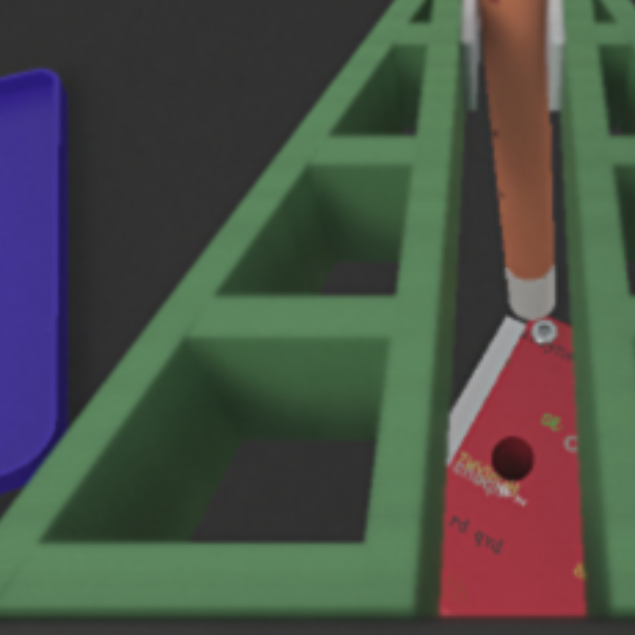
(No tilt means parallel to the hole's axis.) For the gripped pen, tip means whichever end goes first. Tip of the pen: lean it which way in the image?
Left
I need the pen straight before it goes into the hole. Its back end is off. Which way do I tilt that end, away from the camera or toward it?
Away from the camera.
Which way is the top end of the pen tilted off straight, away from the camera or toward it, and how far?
Toward the camera, 2.6 degrees
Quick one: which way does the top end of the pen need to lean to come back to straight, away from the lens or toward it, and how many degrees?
Away from the lens, 2.6°
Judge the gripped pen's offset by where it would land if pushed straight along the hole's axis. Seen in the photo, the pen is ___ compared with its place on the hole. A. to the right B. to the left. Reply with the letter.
A
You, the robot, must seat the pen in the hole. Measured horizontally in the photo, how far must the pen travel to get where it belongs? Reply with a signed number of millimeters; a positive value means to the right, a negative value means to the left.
-3.6 mm
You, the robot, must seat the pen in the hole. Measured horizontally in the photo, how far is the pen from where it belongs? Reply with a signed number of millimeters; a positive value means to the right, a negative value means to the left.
+3.6 mm
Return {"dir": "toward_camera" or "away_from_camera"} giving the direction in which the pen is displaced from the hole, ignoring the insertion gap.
{"dir": "away_from_camera"}
